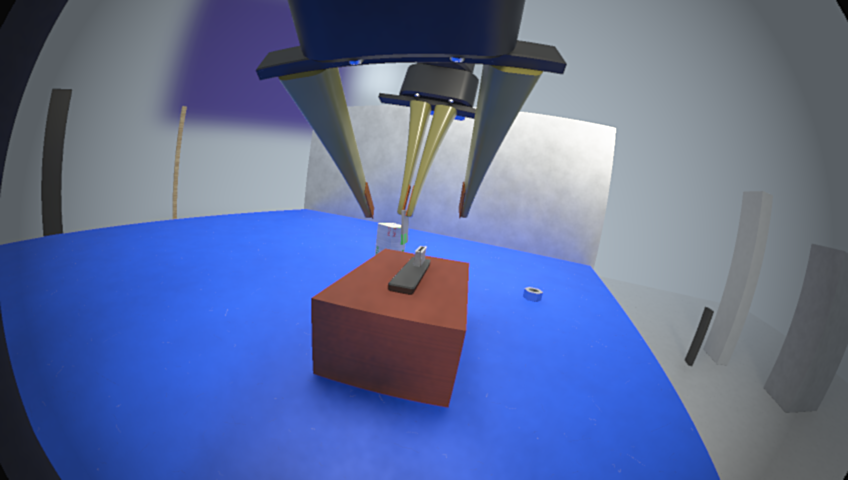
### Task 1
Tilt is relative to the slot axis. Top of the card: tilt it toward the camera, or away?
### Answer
Toward
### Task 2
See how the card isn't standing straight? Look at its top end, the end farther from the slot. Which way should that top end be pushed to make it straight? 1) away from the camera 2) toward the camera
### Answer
2
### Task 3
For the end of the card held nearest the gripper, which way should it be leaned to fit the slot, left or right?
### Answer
right
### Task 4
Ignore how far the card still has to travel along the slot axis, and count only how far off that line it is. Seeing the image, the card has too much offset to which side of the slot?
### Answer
The left
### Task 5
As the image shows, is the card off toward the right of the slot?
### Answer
No
